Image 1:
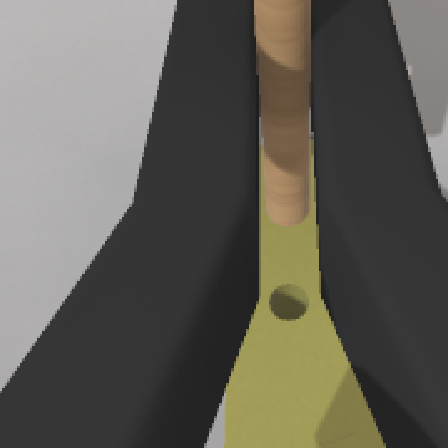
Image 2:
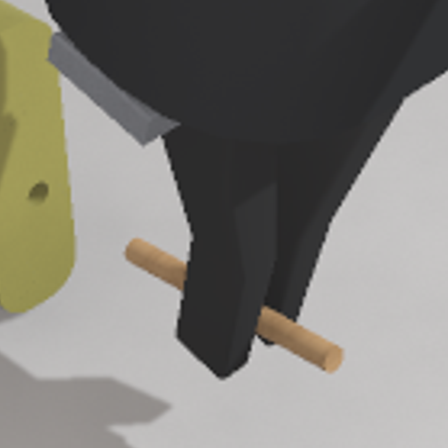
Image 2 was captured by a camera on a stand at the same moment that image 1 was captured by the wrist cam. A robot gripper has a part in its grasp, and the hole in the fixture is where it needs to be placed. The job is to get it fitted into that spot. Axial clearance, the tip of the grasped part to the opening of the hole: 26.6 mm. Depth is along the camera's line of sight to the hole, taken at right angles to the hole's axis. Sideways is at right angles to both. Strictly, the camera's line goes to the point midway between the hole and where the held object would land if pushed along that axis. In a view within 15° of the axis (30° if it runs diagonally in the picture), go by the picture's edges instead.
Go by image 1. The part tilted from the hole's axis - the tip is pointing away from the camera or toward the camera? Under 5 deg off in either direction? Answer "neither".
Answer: neither
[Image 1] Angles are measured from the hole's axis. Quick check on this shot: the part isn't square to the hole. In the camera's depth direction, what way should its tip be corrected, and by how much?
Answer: Toward the camera, 2°
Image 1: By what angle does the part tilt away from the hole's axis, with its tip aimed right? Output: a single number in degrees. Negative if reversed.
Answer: +1
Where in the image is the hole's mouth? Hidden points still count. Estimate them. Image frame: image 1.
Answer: (288, 302)
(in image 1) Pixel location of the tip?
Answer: (287, 206)
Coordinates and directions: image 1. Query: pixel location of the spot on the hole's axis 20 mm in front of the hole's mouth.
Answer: (288, 229)
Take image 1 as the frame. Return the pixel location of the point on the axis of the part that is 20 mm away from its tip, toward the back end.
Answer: (285, 112)
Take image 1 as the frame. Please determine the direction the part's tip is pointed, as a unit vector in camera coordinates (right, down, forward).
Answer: [-0.01, 0.53, 0.85]
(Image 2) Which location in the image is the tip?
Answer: (134, 249)
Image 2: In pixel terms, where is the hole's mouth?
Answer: (38, 194)
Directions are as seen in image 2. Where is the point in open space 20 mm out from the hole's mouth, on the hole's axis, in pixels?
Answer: (109, 238)
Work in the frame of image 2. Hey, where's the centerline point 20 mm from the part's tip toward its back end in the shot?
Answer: (212, 292)
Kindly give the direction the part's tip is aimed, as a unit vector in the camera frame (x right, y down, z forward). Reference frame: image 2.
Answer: [-0.68, -0.32, 0.66]
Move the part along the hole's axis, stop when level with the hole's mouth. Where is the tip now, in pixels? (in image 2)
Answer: (38, 191)
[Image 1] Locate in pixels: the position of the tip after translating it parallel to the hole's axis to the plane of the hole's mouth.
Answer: (287, 307)
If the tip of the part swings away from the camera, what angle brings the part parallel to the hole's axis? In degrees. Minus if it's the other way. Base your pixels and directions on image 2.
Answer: -1
